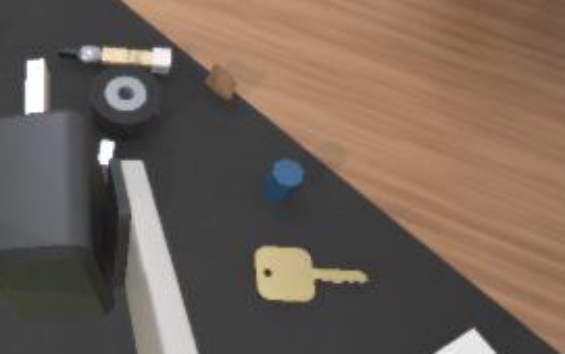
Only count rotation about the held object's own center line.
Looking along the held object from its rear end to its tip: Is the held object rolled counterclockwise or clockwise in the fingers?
Counterclockwise
